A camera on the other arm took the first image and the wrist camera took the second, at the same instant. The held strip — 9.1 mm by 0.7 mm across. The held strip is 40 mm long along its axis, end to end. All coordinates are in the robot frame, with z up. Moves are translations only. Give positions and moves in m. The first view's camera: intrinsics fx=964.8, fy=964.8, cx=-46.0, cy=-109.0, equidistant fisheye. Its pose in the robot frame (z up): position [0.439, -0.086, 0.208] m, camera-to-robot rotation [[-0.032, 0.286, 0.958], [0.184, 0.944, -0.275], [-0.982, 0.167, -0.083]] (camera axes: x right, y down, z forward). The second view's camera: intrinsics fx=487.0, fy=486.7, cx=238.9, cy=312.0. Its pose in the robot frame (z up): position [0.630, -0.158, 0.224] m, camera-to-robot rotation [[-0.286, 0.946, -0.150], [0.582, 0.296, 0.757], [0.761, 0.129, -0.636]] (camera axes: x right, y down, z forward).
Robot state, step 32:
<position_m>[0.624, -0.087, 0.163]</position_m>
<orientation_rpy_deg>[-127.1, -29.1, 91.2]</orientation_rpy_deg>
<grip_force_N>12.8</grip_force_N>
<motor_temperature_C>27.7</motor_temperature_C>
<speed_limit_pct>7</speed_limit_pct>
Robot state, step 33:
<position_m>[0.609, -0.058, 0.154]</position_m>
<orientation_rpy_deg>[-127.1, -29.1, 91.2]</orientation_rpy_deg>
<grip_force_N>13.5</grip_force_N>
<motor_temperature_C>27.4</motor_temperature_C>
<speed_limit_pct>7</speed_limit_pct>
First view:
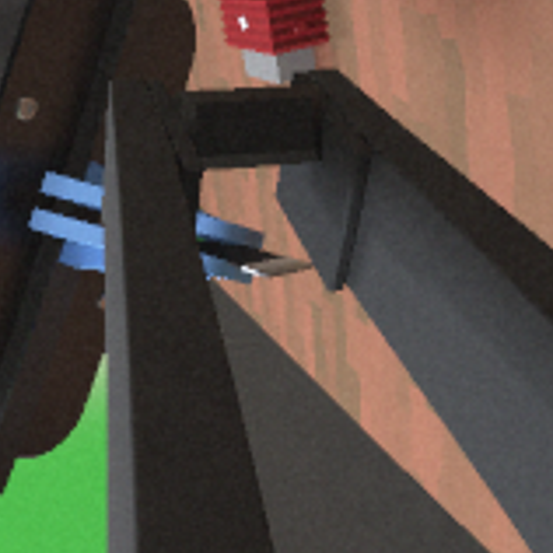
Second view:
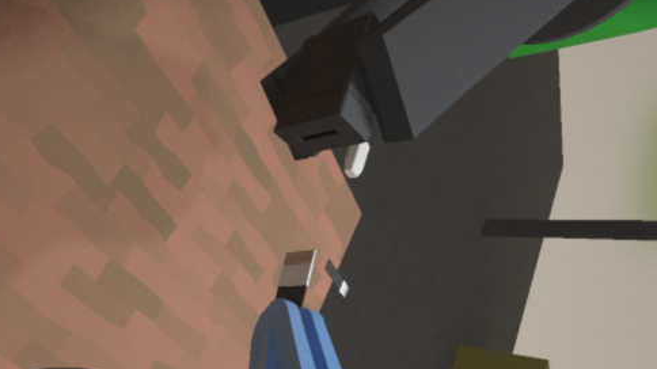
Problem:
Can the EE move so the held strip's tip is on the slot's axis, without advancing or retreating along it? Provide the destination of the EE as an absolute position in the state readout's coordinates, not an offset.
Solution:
[0.609, -0.084, 0.168]
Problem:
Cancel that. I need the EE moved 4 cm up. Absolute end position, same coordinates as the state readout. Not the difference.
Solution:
[0.609, -0.058, 0.194]
